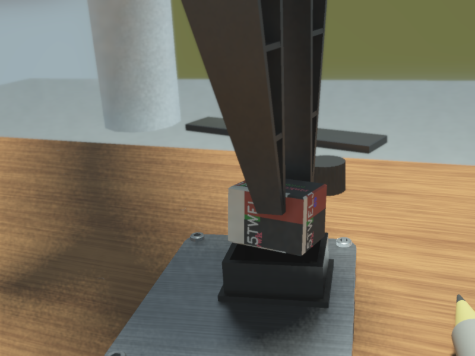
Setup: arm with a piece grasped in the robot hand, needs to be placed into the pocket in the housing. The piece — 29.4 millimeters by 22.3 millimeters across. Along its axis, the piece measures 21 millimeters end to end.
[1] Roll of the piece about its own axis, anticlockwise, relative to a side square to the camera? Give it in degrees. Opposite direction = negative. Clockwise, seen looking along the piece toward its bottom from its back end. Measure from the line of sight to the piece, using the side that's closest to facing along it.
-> -24
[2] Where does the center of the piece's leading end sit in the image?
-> x=276, y=239
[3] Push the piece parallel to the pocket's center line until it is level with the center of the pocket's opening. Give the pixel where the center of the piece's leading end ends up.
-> x=277, y=247
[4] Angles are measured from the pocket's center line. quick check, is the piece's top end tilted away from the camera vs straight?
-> yes
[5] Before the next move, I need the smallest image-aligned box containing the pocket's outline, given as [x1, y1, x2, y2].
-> [229, 232, 321, 263]
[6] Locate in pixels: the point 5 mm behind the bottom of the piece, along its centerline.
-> x=277, y=227
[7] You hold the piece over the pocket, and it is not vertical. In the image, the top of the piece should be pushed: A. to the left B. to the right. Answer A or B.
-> A
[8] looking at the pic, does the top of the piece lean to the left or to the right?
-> right
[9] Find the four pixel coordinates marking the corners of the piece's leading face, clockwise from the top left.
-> x=230, y=241, x=256, y=225, x=322, y=237, x=300, y=256
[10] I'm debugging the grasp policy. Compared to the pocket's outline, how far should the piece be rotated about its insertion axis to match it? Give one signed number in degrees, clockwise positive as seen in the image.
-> -16°
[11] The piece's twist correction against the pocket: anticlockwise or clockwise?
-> The twist correction is anticlockwise.
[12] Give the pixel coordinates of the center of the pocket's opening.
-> x=277, y=246
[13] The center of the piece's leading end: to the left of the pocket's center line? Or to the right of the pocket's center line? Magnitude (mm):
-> left, 0.1 mm
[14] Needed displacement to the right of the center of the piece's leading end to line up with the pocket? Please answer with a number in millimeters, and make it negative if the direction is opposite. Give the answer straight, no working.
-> 0.1
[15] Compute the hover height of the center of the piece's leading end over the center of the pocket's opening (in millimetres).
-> 3.3 mm
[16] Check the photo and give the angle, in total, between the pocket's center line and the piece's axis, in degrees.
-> 6°
